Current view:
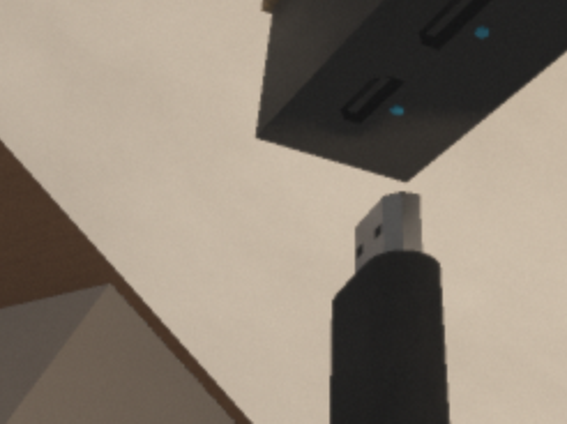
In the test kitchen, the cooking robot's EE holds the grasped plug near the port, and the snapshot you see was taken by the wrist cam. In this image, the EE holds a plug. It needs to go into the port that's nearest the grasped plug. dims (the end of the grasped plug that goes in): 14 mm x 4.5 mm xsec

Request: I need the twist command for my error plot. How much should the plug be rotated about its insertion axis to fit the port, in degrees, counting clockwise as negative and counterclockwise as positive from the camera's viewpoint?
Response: -7°
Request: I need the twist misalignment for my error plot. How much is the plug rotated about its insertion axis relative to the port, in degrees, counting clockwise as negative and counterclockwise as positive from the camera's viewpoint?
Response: 7°
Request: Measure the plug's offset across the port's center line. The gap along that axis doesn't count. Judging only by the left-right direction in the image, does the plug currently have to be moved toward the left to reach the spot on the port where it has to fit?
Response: Yes
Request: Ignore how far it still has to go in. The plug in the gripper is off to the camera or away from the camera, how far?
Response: To the camera, 4.8 mm.
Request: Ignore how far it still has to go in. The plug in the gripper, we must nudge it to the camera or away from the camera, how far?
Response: Away from the camera, 4.8 mm.
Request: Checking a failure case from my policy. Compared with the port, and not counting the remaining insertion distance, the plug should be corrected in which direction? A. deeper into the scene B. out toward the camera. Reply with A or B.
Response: A
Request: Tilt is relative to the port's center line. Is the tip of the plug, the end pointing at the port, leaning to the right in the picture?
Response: No
